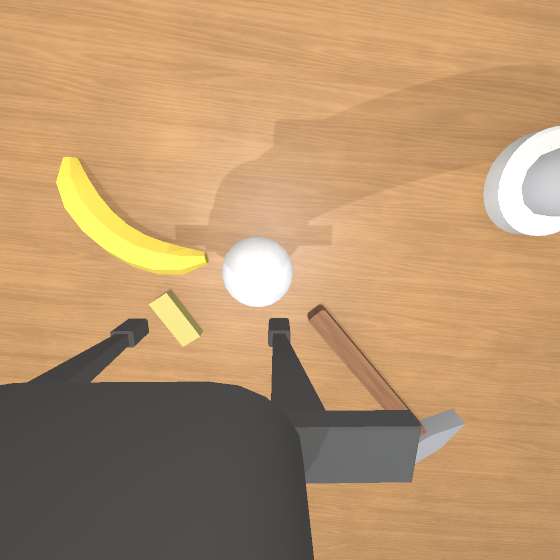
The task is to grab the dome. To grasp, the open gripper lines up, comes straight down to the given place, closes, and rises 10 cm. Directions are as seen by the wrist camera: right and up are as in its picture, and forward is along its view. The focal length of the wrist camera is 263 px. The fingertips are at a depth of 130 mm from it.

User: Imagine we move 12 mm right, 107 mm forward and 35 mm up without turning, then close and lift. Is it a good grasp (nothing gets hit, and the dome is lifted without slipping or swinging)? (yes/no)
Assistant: no
